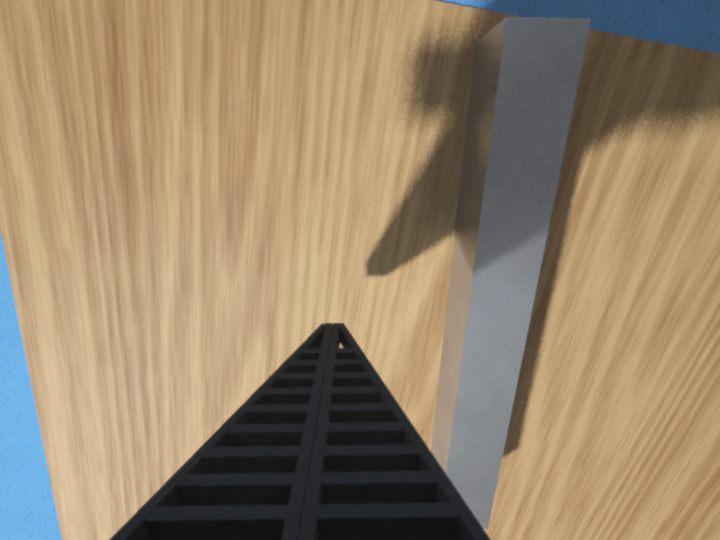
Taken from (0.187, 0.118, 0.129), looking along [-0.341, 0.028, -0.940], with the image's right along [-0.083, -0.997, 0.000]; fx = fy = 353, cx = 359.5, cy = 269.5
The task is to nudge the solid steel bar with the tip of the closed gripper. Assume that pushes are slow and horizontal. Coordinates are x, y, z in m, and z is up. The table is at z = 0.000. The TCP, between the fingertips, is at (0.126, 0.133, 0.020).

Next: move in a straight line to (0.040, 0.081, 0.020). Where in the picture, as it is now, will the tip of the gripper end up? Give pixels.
(475, 498)

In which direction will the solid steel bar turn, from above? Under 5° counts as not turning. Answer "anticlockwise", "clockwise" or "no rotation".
anticlockwise

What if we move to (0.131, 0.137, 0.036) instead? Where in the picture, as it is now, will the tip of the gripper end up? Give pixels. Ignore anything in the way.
(312, 344)
